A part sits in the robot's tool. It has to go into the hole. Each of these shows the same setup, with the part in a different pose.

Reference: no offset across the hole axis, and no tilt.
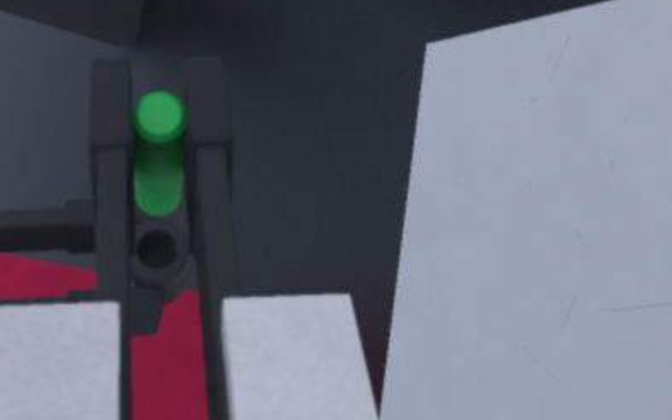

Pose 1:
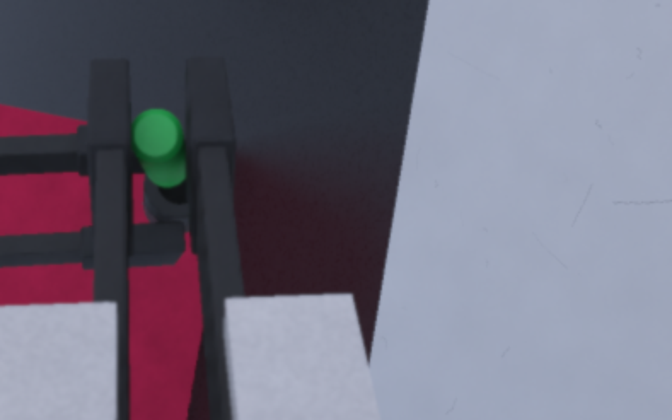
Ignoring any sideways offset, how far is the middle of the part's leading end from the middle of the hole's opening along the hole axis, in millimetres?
Can't tell exactly when looking along the axis: roughly 1 to 22 mm. A look from the side would help.

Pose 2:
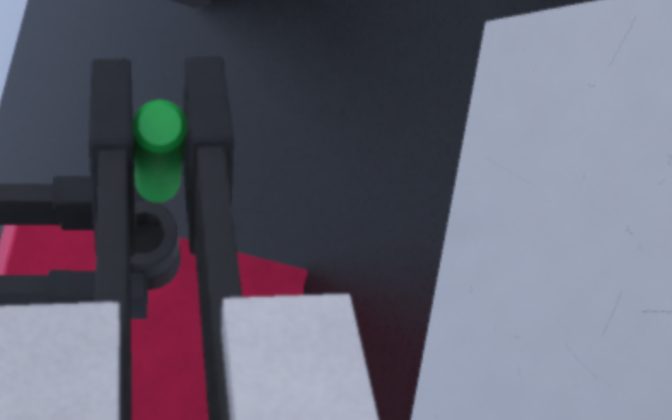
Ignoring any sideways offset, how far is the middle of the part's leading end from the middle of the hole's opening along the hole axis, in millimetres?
Can't tell exactly when looking along the axis: roughly 15 to 37 mm. A look from the side would help.

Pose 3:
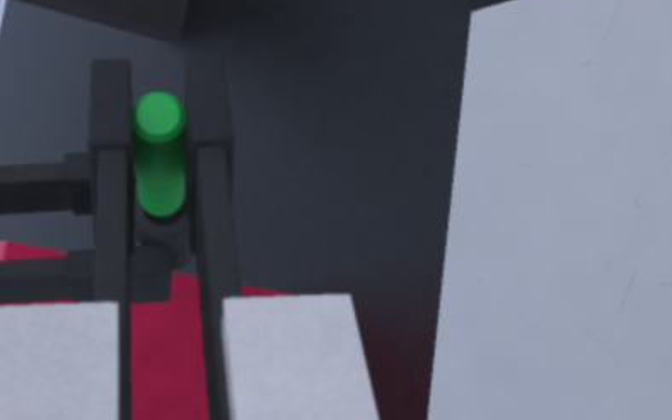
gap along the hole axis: 12 mm

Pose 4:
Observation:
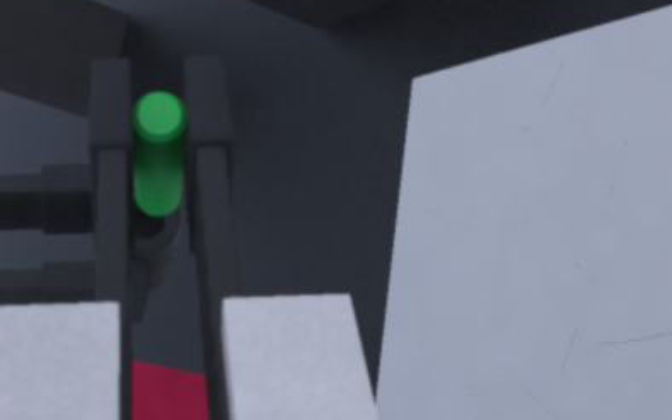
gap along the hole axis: 10 mm

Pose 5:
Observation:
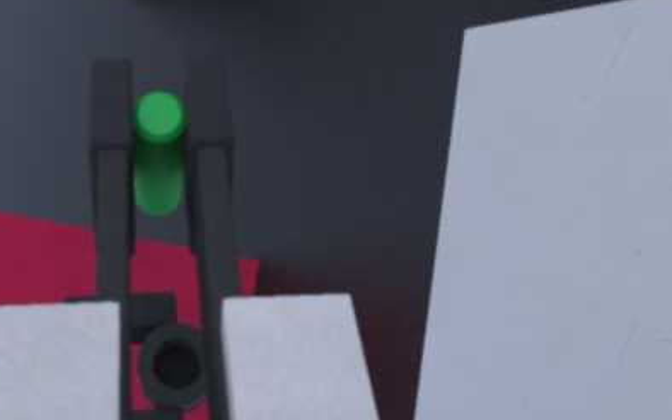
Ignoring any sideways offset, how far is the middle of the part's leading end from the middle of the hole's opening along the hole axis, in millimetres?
Can't tell exactly when looking along the axis: roughly 0 to 11 mm. A look from the side would help.

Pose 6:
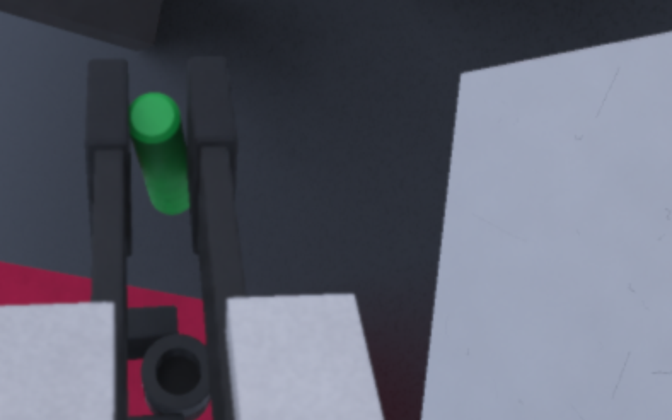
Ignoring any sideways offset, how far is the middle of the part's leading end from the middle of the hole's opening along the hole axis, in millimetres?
Can't tell exactly when looking along the axis: roughly 8 to 28 mm. A look from the side would help.

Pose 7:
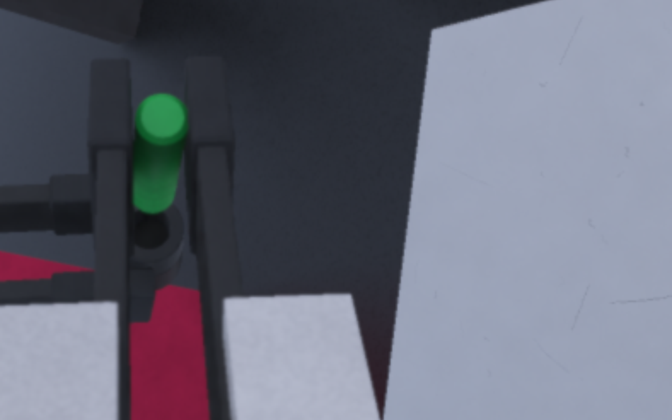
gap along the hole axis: 17 mm
